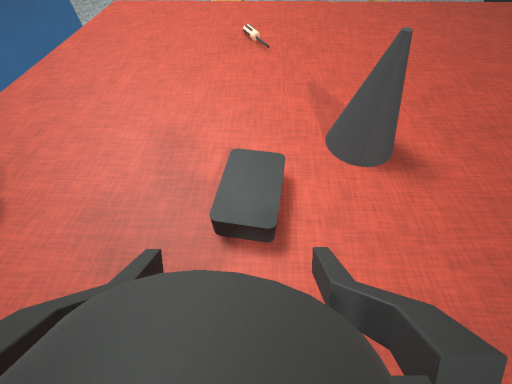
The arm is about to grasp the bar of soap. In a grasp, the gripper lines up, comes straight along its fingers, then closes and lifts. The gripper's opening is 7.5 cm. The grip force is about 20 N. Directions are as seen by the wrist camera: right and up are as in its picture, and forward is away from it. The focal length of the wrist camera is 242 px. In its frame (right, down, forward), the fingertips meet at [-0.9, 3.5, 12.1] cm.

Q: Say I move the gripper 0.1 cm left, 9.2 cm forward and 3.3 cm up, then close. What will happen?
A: It's held firmly, and lifts cleanly.

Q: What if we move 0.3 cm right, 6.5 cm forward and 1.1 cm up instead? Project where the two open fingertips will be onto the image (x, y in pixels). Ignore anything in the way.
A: [199, 223] and [296, 222]

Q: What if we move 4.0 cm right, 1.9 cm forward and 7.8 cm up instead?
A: [244, 118] and [373, 116]

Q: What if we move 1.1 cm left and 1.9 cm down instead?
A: [141, 299] and [290, 298]

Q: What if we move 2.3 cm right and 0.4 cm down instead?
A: [207, 268] and [357, 267]

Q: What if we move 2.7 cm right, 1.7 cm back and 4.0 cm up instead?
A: [209, 181] and [384, 179]

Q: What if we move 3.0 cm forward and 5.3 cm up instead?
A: [181, 162] and [300, 161]

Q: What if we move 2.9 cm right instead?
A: [220, 261] and [369, 260]

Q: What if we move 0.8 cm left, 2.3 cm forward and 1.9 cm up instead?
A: [164, 218] and [290, 216]
